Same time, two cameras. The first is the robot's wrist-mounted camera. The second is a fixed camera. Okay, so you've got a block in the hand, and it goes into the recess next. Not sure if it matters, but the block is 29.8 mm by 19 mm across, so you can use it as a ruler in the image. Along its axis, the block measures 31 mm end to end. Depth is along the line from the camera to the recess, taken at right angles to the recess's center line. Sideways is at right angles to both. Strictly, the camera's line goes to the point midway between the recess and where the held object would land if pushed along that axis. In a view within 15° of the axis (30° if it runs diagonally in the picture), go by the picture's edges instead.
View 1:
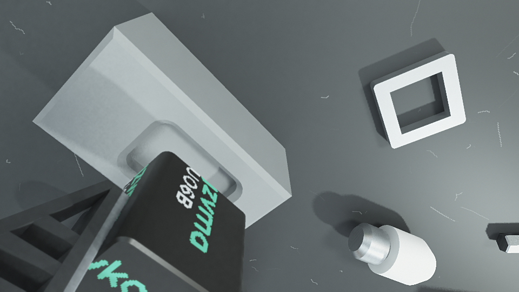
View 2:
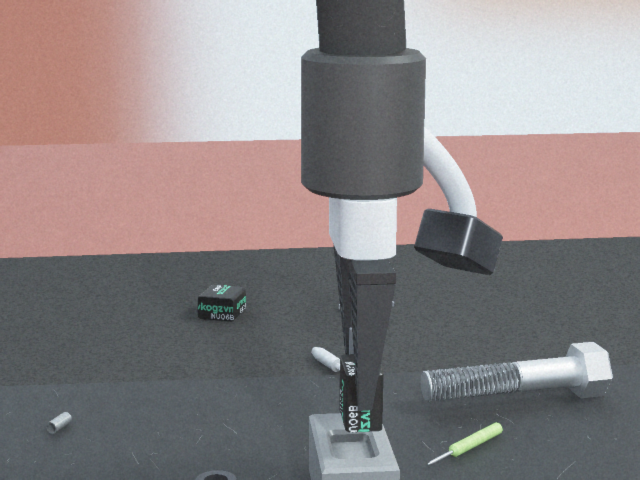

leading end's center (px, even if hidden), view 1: [186, 202]
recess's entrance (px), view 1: [181, 177]
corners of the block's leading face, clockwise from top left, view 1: [123, 188], [167, 148], [246, 216], [202, 248]
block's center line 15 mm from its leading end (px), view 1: [174, 242]
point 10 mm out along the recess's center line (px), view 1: [173, 196]
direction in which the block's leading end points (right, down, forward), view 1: [0.00, -0.46, 0.89]
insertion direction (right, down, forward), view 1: [0.00, -0.46, 0.89]
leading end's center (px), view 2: [360, 420]
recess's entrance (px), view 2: [352, 443]
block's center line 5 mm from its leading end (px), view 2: [360, 411]
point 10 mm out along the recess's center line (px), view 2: [352, 425]
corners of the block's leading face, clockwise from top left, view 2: [340, 409], [373, 408], [381, 431], [346, 432]
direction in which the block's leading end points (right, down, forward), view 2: [-0.01, 0.97, 0.26]
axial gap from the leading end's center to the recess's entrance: 13.9 mm
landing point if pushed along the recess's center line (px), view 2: [360, 445]
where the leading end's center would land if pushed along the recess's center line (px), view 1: [195, 175]
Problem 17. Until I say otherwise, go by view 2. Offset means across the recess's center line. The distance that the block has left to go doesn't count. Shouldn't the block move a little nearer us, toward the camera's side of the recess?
No
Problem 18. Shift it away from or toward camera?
Away
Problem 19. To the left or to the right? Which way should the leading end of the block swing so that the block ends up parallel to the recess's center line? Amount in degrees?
0.2 deg right
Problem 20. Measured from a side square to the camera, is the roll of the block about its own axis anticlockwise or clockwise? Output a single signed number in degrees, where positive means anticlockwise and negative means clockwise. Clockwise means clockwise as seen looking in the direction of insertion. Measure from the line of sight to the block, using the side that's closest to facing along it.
8.3
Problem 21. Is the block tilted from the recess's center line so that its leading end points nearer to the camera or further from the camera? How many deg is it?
0.0 deg
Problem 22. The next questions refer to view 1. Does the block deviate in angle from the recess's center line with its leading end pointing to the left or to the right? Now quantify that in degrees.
0.1 deg left
